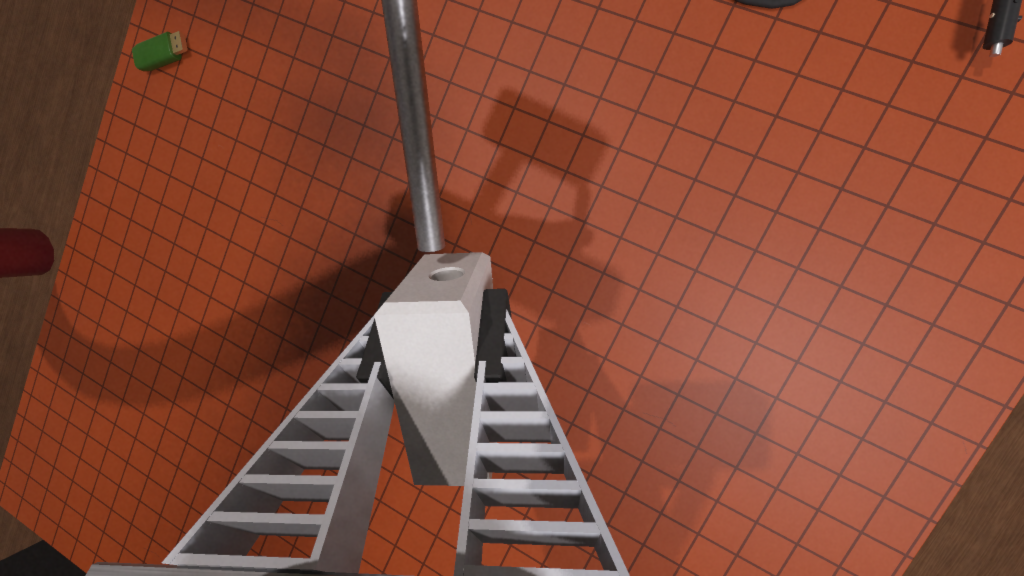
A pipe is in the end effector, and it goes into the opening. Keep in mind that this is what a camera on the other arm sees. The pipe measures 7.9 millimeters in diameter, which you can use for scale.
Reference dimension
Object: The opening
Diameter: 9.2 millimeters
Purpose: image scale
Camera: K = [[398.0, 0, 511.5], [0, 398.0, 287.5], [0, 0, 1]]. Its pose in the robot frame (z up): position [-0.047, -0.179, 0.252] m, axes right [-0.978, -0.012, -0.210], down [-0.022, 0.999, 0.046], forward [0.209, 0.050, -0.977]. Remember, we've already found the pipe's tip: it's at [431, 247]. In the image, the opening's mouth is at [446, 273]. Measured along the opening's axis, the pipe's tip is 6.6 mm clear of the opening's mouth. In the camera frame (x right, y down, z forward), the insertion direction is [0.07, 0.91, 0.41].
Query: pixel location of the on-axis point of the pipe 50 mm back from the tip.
[405, 47]
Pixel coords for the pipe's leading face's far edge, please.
[431, 242]
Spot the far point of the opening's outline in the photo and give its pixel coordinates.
[445, 268]
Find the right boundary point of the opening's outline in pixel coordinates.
[462, 271]
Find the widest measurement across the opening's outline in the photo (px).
32 px
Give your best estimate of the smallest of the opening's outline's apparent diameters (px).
11 px
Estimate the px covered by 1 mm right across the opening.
3.5
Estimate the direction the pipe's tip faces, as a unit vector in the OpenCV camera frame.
[0.04, 0.90, 0.44]
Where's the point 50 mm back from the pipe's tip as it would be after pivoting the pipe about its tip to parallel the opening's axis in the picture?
[400, 48]
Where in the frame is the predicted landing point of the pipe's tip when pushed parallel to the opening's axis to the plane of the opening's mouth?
[434, 268]
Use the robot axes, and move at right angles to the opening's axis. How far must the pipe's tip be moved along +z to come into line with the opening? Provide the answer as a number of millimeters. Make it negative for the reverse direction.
3.9
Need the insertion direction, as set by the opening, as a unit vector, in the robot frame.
[0.00, 0.93, -0.37]
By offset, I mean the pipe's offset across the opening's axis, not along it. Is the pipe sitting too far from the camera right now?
Yes
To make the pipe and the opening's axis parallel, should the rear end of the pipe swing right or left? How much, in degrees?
left, 1.3°
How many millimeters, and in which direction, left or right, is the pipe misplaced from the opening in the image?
3.2 mm, left
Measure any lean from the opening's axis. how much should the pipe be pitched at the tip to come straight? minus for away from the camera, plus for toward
+2.2°
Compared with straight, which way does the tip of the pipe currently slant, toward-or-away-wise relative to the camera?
Away from the camera
